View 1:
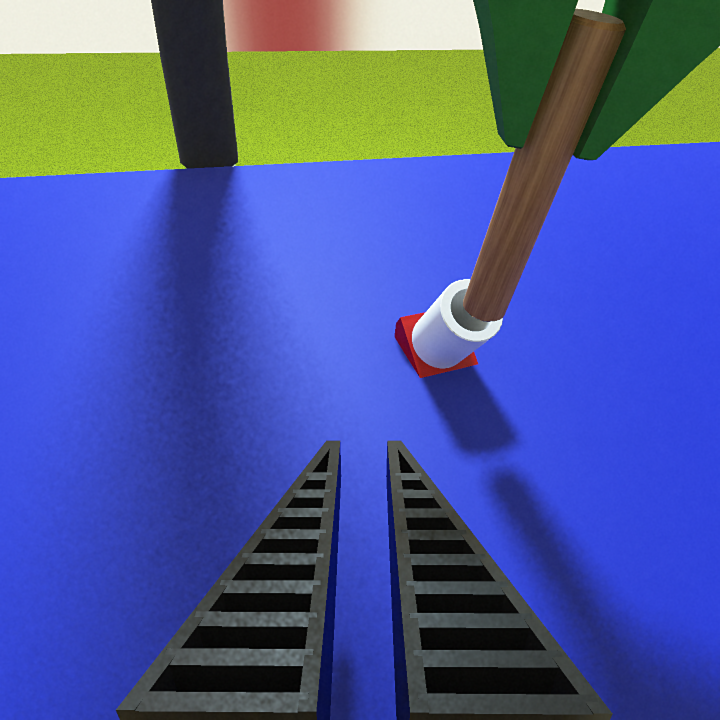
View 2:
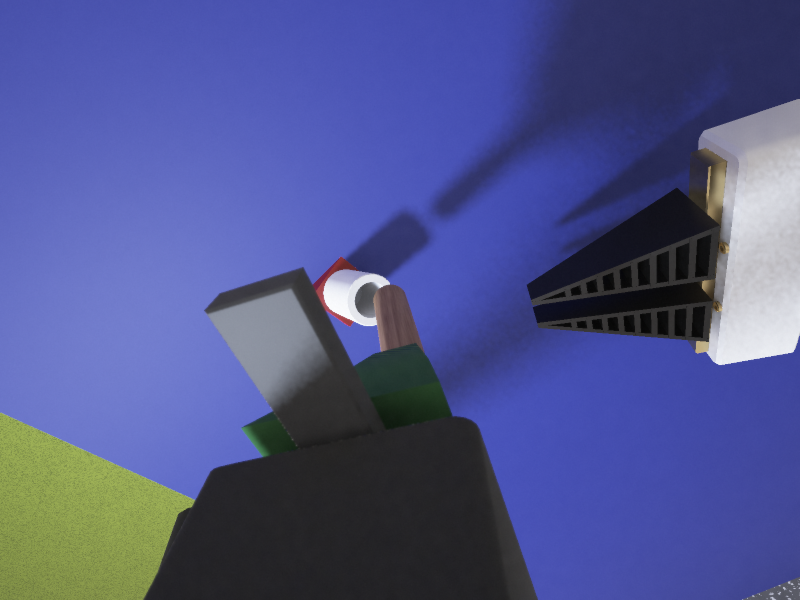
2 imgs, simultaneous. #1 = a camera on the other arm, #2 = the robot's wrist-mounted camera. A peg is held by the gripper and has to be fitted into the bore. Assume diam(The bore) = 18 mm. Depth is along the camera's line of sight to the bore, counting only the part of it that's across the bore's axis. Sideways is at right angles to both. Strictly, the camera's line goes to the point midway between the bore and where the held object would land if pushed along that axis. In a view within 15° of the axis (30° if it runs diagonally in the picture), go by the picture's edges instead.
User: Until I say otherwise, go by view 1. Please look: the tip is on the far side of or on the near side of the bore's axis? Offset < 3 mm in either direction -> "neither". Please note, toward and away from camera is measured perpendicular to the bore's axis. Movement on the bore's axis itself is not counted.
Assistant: near side

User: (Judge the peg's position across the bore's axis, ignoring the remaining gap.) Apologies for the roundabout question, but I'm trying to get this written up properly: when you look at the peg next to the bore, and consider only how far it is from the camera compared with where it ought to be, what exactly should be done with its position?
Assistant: Move it farther from the camera

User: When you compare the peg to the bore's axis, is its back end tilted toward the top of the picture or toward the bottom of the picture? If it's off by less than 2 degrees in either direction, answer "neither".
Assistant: up

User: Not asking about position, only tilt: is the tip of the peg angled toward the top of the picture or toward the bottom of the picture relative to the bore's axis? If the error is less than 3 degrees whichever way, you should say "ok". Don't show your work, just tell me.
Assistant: down

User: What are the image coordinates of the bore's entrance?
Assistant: (472, 309)

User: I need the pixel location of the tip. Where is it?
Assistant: (483, 309)

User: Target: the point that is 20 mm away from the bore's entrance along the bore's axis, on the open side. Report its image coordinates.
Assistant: (496, 287)

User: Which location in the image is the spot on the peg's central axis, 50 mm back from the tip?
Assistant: (533, 179)

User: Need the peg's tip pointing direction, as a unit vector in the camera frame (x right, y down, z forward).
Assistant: [-0.13, 0.70, 0.70]

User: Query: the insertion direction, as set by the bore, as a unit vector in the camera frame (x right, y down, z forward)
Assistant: [-0.21, 0.30, 0.93]

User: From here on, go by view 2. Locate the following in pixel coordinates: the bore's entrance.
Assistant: (371, 300)

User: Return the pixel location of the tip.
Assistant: (389, 298)

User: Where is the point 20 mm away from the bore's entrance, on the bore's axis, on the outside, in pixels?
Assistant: (390, 305)

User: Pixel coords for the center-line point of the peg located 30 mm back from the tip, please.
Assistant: (397, 331)

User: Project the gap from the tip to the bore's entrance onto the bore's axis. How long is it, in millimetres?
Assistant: 10.9 mm

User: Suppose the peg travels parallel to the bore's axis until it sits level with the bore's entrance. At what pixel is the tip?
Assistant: (379, 295)

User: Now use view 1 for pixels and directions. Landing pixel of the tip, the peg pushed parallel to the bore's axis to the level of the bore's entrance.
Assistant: (470, 320)

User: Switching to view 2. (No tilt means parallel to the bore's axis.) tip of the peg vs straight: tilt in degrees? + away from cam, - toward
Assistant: +14°

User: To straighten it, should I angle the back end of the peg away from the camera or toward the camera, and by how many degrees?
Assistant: Away from the camera, 14 degrees
